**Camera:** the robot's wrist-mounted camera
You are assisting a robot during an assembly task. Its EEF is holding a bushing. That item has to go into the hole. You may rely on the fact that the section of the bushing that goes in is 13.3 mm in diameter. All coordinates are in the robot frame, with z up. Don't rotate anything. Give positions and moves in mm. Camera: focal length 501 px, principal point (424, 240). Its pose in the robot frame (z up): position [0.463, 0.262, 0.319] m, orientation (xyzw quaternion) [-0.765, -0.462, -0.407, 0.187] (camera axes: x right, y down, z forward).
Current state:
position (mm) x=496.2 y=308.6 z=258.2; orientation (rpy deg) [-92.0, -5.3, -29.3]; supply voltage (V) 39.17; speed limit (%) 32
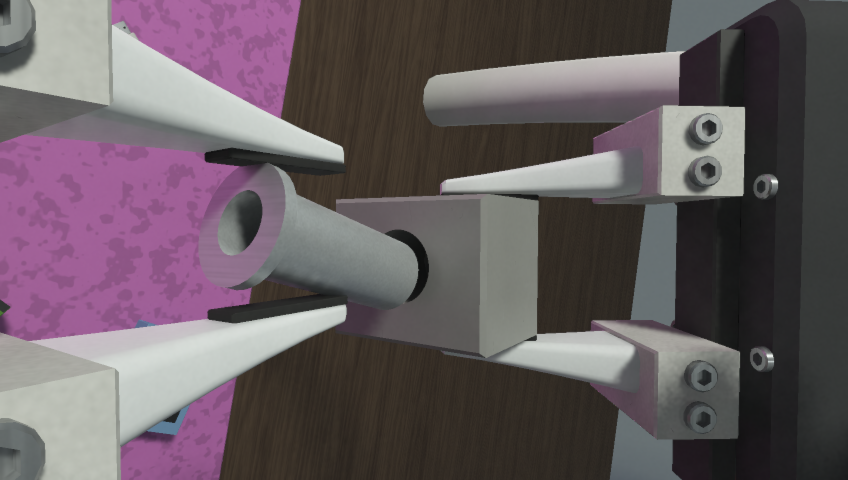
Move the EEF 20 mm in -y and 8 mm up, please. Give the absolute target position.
x=496.2 y=288.6 z=266.2
